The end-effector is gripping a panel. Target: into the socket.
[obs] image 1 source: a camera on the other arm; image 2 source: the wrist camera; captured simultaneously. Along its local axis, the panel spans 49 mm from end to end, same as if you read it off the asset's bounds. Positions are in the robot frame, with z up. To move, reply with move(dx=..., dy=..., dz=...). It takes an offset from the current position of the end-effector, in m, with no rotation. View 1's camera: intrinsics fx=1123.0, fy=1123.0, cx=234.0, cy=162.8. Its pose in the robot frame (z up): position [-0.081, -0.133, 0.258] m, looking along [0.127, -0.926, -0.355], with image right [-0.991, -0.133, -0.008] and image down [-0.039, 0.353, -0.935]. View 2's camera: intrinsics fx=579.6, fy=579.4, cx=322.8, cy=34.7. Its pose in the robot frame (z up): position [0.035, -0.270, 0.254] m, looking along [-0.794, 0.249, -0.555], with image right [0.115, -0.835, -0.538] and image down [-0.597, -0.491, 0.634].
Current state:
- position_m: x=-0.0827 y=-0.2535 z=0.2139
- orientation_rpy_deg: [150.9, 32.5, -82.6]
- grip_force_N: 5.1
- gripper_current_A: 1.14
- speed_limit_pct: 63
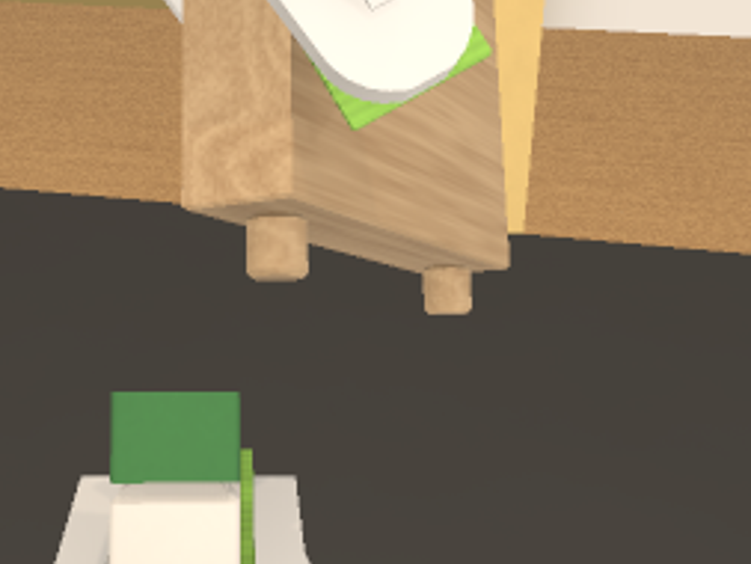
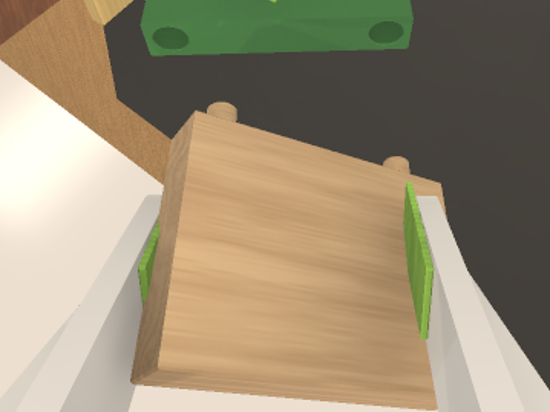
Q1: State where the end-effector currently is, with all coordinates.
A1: x=-0.0827 y=-0.2535 z=0.2139
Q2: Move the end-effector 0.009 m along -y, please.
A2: move(dx=0.0000, dy=-0.0090, dz=0.0000)
